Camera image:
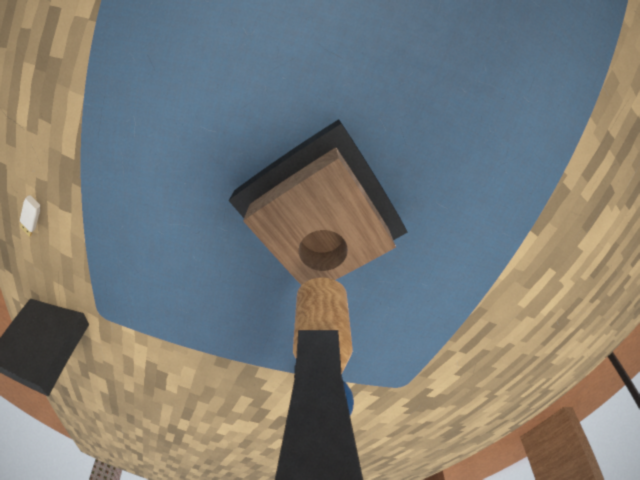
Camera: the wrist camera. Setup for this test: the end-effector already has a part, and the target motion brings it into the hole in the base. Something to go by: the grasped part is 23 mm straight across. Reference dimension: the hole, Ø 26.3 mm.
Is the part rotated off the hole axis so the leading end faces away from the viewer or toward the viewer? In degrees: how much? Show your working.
If it were straight, the part would be seen about 42° from end-on
It's seen about 43° from end-on
Its tail end leans 43 - 42 = 1° away from the viewer, so its leading end points toward the viewer
Answer: Toward, 1°
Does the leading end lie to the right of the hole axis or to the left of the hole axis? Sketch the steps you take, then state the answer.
Leading end at [321, 296], hole at [323, 251]
Gap along the axis ≈ 30.3 mm
Pushed straight in, it lands at [320, 258]
Its miss has a component of 3.0 px to the left
Scale that way ≈ 1.87 px/mm
Offset = 3.0 / 1.87 = 1.6 mm
Answer: Left
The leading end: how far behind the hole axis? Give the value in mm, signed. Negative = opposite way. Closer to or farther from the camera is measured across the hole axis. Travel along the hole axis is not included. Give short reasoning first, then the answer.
Leading end at [321, 296], hole at [323, 251]
Gap along the axis ≈ 30.3 mm
Pushed straight in, it lands at [320, 258]
Its miss has a component of 6.8 px away from the viewer
Scale that way ≈ 1.54 px/mm
Offset = 6.8 / 1.54 = 4.4 mm
Answer: 4.4
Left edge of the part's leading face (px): [298, 296]
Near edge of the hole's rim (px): [322, 230]
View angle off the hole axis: 34°
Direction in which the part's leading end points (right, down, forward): [-0.01, -0.54, 0.84]
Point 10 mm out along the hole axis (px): [323, 262]
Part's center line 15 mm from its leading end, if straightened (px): [322, 319]
